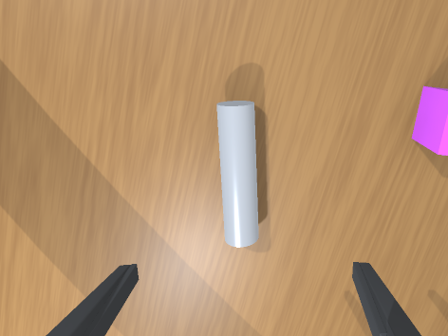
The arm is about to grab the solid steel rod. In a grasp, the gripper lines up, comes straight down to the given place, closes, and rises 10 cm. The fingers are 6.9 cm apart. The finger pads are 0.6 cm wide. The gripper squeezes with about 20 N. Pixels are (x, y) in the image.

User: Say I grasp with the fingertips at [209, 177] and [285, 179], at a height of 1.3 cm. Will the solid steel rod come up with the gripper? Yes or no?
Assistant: Yes
